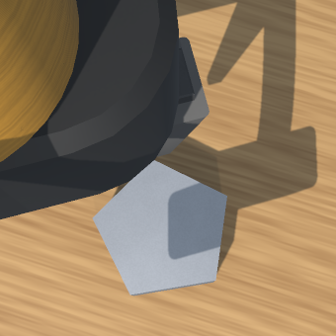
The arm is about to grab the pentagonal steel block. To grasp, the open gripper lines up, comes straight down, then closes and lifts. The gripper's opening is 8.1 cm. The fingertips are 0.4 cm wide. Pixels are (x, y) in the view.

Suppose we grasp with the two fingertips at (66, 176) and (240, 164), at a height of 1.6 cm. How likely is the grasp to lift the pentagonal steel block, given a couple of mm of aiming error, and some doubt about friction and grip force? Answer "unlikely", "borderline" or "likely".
unlikely
